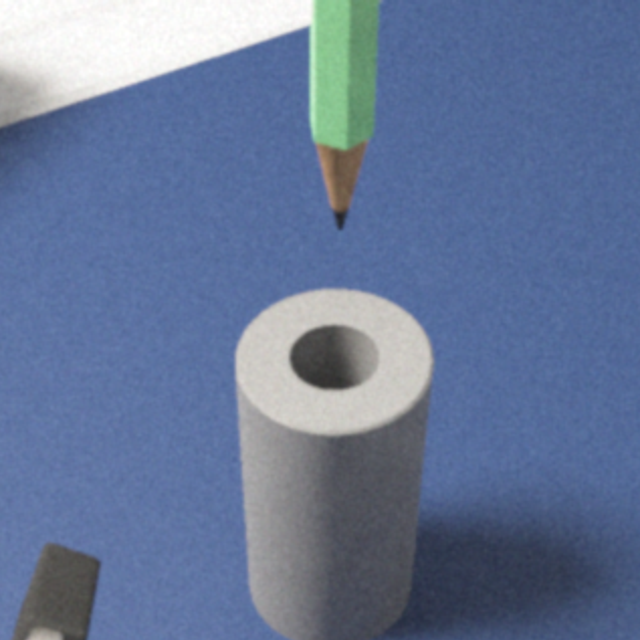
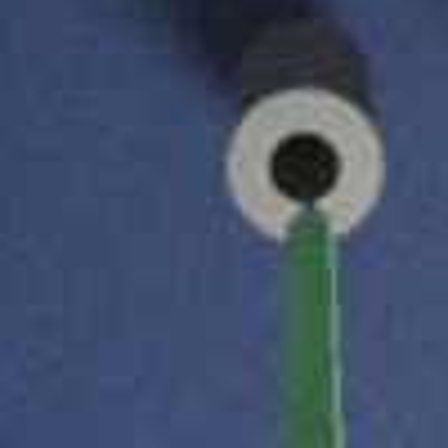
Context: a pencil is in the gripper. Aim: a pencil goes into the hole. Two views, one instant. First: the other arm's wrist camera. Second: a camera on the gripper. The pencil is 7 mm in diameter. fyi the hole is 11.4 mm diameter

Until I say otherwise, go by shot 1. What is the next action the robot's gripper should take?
It's lined up and straight, so push it straight in.
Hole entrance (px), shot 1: (334, 357)
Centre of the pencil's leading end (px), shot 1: (340, 228)
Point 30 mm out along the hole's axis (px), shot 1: (337, 160)
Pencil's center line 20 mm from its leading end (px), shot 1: (343, 72)
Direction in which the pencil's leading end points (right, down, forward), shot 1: [0.04, 0.56, 0.83]
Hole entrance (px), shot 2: (304, 167)
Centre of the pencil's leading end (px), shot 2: (310, 202)
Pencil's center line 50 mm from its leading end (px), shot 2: (310, 324)
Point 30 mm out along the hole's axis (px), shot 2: (304, 227)
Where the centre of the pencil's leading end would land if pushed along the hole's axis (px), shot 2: (310, 160)
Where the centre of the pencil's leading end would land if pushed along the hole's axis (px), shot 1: (337, 365)

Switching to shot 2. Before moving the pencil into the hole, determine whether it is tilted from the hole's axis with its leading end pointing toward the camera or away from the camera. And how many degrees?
0°
